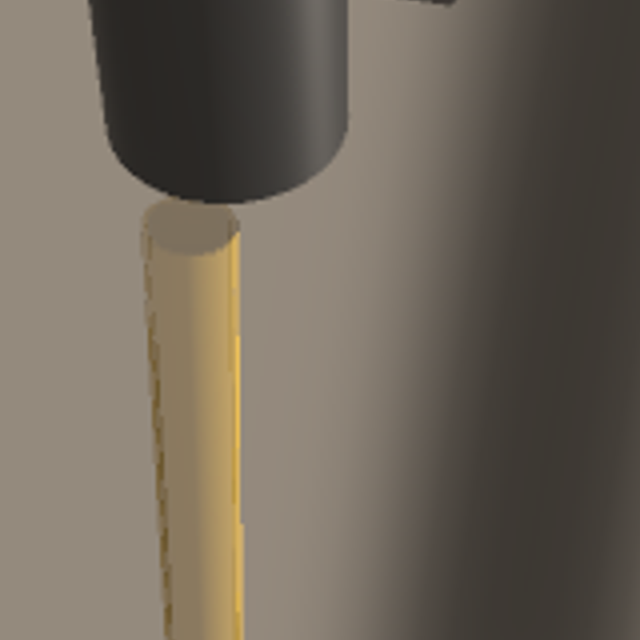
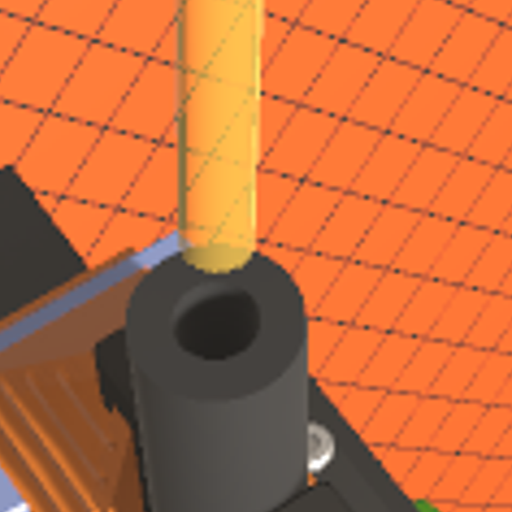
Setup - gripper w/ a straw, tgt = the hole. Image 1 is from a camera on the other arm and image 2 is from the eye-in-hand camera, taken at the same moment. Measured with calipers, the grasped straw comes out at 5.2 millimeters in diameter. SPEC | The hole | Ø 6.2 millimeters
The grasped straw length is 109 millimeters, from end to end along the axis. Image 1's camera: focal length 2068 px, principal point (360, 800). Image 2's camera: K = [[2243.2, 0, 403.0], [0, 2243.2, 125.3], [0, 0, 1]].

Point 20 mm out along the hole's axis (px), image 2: (203, 160)
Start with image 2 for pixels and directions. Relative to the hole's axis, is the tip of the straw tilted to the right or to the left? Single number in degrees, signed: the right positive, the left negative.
-3
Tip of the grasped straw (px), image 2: (216, 241)
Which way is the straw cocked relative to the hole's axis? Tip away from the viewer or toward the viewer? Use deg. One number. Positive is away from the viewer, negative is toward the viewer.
-4
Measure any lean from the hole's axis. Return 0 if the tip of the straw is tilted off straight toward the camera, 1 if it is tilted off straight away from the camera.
0
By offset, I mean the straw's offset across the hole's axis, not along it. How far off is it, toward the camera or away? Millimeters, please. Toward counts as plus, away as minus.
-2.9 mm
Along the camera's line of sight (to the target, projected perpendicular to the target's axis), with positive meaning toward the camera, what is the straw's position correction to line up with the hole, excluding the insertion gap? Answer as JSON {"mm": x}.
{"mm": 2.9}
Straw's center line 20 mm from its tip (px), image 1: (198, 485)
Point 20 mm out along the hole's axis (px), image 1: (245, 380)
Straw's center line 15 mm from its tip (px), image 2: (217, 99)
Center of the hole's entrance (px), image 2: (216, 320)
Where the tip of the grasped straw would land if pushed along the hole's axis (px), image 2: (219, 284)
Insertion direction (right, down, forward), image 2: [-0.03, 0.57, 0.82]
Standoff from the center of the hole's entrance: 5.7 mm
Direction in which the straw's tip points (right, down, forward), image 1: [0.04, -0.58, -0.82]
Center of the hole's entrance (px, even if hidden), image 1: (227, 117)
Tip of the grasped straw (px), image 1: (189, 225)
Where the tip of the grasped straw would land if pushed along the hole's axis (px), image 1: (181, 141)
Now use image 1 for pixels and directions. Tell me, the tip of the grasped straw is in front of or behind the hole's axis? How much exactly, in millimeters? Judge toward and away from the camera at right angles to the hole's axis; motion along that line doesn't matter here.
1.6 mm in front
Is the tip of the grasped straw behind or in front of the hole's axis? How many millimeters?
1.6 mm in front
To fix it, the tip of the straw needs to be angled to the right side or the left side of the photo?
It needs to be angled to the left side.
